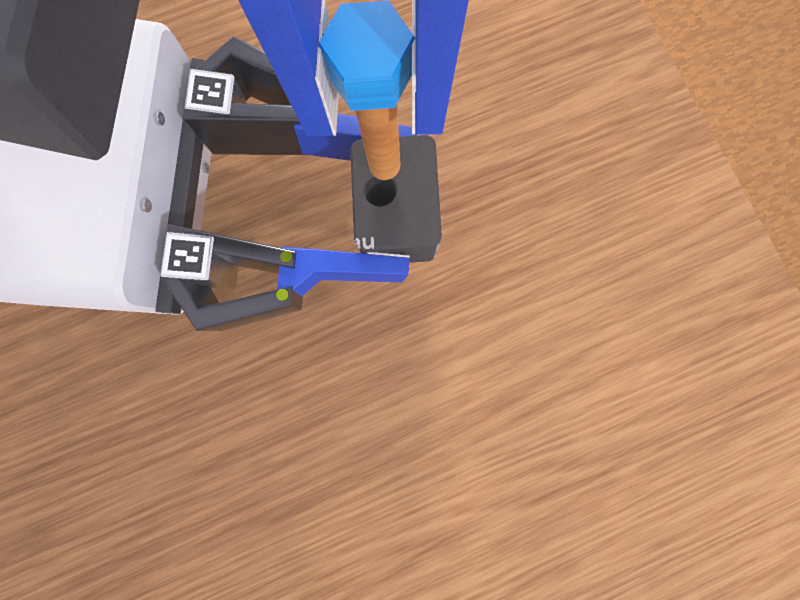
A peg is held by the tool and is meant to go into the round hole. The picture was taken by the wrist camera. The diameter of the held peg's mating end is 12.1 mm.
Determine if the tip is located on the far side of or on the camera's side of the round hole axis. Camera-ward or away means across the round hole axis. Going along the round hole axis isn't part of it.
Far side
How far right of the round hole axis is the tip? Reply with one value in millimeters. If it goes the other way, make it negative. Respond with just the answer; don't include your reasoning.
3.7
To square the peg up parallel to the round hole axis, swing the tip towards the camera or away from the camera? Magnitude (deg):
0°
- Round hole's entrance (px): (380, 190)
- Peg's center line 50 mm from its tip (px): (370, 66)
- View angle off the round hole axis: 24°
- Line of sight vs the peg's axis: 27°
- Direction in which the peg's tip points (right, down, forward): [0.03, 0.09, 1.00]
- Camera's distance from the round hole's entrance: 14.3 cm
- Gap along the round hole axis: 5.7 mm
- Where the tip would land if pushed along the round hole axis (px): (386, 173)
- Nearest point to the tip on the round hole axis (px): (378, 184)
